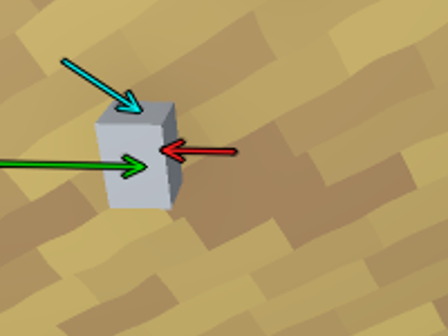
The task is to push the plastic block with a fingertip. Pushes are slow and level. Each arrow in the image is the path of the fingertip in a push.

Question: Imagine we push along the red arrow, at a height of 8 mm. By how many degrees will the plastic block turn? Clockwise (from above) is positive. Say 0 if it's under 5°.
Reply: 0

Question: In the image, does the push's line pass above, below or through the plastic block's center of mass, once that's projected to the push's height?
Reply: Through it

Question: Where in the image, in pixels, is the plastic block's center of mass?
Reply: [142, 154]

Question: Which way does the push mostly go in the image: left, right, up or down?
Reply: left

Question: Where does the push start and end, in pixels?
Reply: From [234, 151] to [164, 150]
